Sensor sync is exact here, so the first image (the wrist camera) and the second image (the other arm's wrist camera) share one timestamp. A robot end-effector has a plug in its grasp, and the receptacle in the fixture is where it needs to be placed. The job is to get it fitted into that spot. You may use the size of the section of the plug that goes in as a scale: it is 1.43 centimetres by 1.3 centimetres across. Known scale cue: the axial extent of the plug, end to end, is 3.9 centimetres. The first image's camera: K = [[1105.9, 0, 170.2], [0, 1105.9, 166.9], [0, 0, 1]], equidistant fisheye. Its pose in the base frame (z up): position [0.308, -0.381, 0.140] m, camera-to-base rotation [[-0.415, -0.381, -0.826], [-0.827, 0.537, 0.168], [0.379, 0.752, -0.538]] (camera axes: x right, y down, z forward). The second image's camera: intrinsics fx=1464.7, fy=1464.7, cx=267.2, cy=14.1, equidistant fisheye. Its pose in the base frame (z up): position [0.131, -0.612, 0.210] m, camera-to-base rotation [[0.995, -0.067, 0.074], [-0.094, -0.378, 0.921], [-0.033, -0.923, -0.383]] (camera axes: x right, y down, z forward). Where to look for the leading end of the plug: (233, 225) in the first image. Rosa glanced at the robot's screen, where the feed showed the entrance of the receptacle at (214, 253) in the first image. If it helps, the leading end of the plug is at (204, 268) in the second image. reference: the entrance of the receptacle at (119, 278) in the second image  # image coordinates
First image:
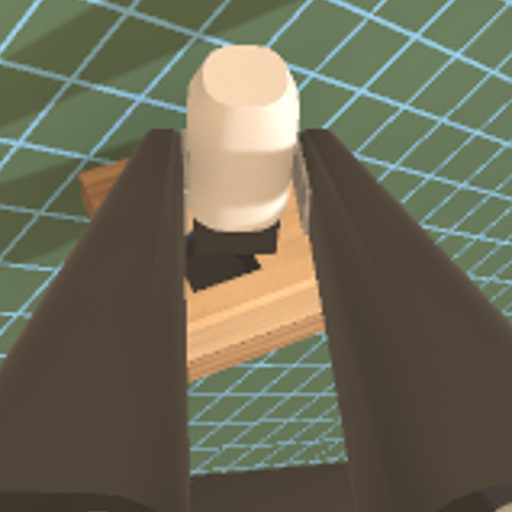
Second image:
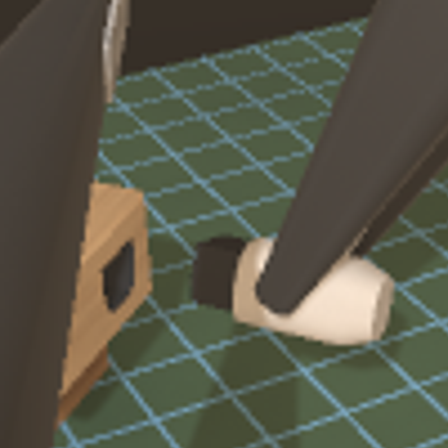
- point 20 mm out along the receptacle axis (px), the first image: (218, 196)
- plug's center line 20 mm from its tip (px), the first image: (239, 155)
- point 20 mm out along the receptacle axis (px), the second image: (203, 295)
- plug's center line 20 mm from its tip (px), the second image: (293, 289)
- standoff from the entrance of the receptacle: 20.6 mm
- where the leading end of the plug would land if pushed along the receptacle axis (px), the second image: (117, 250)
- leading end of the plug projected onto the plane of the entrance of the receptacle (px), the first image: (227, 282)
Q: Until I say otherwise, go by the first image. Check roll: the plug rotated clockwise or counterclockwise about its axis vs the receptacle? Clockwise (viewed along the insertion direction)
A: clockwise
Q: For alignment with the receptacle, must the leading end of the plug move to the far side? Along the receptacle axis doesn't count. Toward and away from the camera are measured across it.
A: yes
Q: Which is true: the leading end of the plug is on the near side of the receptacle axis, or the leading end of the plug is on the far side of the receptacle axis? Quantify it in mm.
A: 6.2 mm to the near side
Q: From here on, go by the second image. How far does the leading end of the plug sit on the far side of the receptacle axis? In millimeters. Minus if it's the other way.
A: -3.9
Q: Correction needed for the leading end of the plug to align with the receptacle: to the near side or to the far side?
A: far side
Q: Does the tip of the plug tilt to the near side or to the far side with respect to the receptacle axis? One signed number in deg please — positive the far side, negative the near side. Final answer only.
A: -1.1
